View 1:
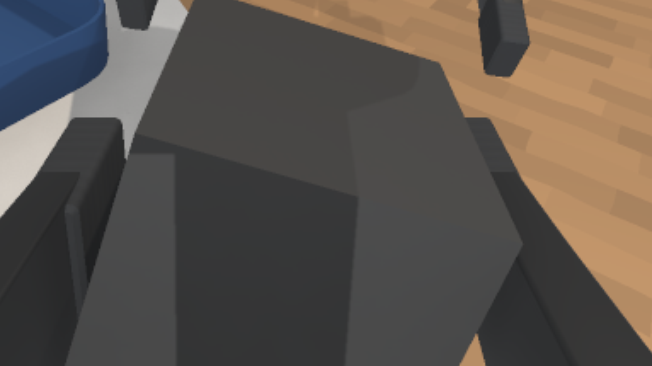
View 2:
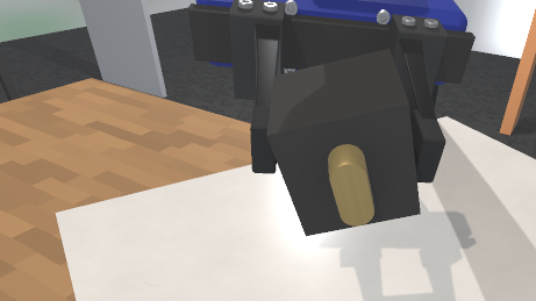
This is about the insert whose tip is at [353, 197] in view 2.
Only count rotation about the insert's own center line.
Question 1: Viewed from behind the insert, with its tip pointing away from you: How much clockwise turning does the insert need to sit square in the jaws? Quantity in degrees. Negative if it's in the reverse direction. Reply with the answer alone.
-18

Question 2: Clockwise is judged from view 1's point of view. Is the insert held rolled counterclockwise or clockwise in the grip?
Clockwise

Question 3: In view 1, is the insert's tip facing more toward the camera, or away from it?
Away

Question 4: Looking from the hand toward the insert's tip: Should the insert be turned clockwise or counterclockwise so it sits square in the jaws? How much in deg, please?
18° counterclockwise

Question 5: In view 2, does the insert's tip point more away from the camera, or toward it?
Toward

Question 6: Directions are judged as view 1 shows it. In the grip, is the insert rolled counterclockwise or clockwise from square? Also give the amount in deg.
18° clockwise
